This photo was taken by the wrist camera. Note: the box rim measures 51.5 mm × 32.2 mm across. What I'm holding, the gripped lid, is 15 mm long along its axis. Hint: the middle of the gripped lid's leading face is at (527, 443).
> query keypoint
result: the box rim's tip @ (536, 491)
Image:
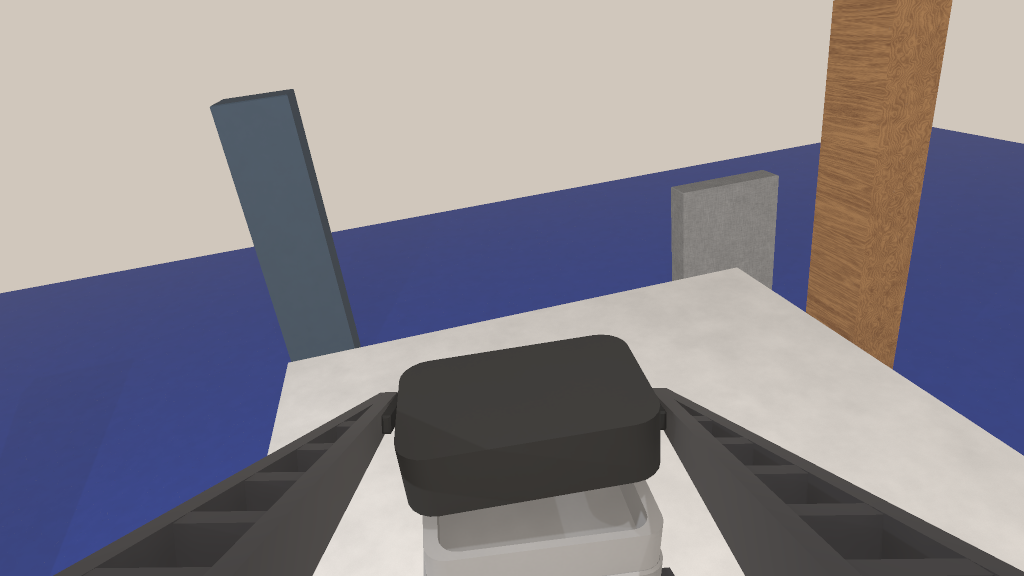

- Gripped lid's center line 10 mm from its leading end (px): (523, 409)
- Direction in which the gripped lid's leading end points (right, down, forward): [0.11, 0.89, 0.43]
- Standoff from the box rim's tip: 6.8 mm
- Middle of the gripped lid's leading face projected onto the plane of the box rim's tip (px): (527, 465)

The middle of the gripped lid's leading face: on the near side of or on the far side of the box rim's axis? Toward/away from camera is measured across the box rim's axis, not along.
Far side

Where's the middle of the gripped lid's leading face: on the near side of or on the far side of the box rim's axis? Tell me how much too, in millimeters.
Far side, 8.6 mm

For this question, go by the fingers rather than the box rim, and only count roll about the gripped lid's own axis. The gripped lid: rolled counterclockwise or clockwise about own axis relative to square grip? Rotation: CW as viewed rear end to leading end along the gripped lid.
Counterclockwise

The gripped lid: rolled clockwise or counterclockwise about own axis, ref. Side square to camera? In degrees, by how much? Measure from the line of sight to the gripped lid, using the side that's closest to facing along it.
Counterclockwise, 3°

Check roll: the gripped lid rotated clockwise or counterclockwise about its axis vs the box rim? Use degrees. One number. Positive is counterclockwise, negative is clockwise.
-1
